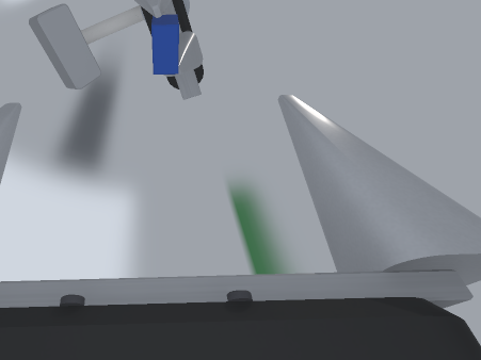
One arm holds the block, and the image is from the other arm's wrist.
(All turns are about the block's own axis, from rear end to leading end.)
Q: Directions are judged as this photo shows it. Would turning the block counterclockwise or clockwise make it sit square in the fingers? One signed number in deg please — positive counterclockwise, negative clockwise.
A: 18
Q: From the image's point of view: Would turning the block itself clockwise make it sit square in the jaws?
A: No
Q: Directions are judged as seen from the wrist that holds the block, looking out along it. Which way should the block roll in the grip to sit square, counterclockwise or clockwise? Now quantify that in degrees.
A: Clockwise, 18°
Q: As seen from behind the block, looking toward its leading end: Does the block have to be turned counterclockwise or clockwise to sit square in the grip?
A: Clockwise
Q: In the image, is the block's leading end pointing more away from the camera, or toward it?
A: Toward
